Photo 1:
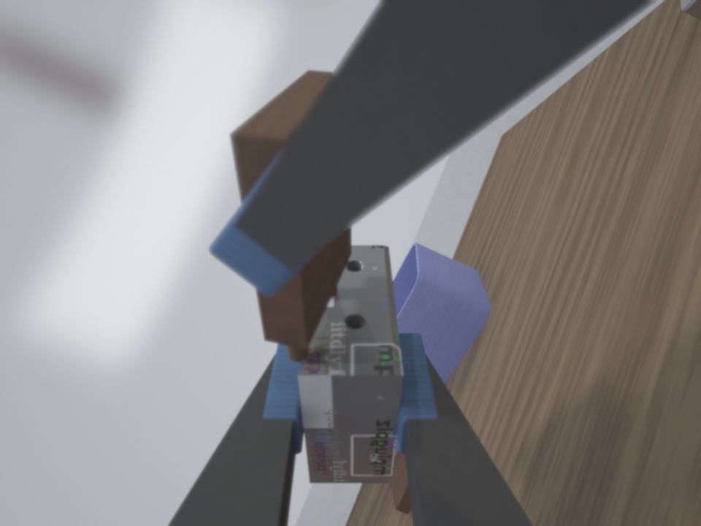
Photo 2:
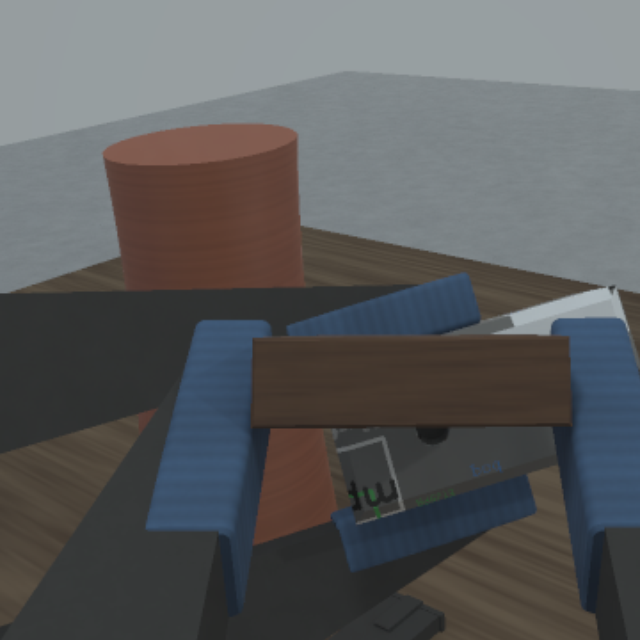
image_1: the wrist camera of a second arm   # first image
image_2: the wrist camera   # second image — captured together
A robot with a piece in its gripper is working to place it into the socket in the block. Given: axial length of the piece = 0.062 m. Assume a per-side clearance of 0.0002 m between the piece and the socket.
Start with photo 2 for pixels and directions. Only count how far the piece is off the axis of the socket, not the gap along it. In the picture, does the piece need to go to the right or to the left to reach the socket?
It needs to go to the right.

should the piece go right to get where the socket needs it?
yes

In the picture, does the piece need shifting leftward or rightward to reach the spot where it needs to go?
It needs shifting rightward.

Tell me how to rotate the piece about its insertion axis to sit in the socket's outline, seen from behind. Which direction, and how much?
Counterclockwise, 16 degrees

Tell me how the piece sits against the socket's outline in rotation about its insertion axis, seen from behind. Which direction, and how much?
Clockwise, 16 degrees

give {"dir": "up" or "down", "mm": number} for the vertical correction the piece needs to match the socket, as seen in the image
{"dir": "down", "mm": 7}

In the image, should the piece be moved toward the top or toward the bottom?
Bottom
